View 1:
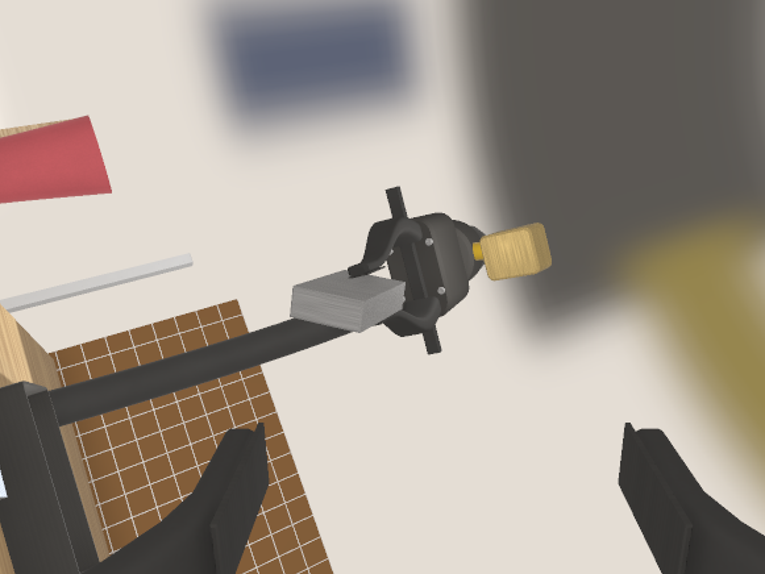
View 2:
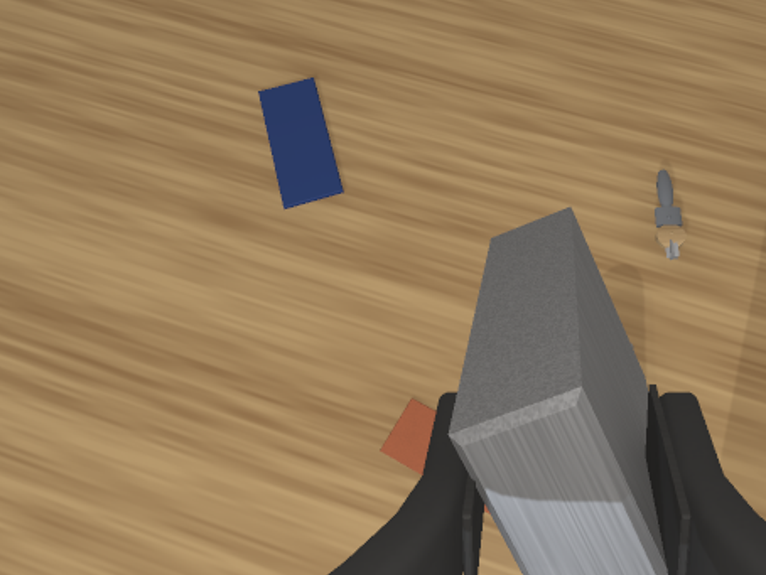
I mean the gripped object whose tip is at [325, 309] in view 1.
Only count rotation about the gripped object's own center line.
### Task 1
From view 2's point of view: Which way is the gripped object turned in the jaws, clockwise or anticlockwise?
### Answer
anticlockwise

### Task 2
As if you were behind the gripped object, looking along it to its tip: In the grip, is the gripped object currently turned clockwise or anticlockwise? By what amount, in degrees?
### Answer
anticlockwise, 23°

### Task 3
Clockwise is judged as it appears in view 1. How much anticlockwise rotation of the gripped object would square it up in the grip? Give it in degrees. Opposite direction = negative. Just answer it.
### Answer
23
